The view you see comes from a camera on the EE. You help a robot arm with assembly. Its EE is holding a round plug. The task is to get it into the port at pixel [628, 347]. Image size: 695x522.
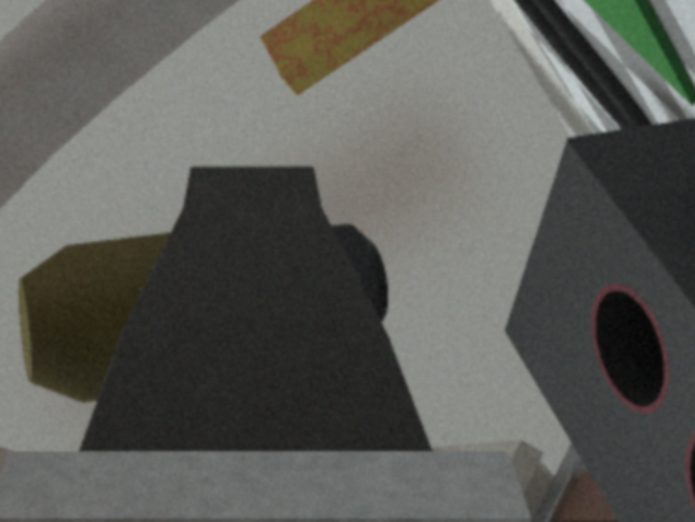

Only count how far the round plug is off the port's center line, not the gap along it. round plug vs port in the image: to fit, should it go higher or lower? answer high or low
low

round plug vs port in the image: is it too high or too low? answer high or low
high

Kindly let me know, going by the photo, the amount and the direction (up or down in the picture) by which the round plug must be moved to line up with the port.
Down, 17.6 mm

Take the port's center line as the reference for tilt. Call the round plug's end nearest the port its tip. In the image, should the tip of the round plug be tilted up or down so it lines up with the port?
up

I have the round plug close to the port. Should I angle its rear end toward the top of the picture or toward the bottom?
Bottom

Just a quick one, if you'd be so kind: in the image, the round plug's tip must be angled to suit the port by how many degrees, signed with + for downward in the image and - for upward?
-2°
